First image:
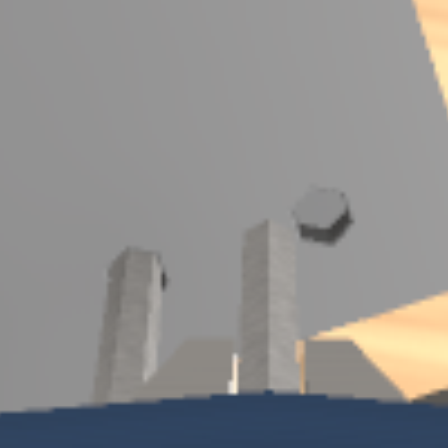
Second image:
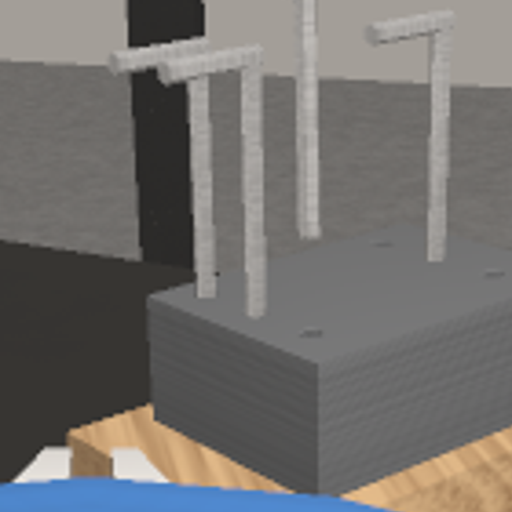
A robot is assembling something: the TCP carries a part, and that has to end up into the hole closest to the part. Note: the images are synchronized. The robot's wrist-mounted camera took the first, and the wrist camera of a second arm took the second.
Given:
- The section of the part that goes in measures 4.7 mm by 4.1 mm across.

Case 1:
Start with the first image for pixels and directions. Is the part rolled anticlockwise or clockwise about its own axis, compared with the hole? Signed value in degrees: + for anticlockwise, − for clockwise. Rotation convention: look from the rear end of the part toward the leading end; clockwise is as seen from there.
-18
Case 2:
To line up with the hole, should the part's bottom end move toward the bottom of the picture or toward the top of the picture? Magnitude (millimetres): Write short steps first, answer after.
Leading end at (268, 245), hole at (321, 216)
Gap along the axis ≈ 19.2 mm
Pushed straight in, it lands at (263, 191)
Its miss has a component of 25.9 px toward the top of the picture
Scale that way ≈ 10.88 px/mm
Offset = 25.9 / 10.88 = 2.4 mm
=> 2.4 mm down
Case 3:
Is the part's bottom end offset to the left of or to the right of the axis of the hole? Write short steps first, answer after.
Leading end at (268, 245), hole at (321, 216)
Gap along the axis ≈ 19.2 mm
Pushed straight in, it lands at (263, 191)
Its miss has a component of 57.9 px to the left
Scale that way ≈ 11.19 px/mm
Offset = 57.9 / 11.19 = 5.2 mm
=> left
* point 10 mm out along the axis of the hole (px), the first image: (326, 245)
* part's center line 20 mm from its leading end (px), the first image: (268, 315)
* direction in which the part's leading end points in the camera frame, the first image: [0.00, -0.23, 0.97]
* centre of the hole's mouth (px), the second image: (310, 333)
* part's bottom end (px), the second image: (309, 237)
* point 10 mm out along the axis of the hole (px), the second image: (309, 288)
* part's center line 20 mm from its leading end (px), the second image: (307, 141)
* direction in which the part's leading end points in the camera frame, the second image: [0.08, 0.93, 0.35]
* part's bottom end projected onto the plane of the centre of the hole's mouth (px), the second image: (310, 323)
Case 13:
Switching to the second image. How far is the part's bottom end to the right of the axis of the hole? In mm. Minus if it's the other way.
0.1
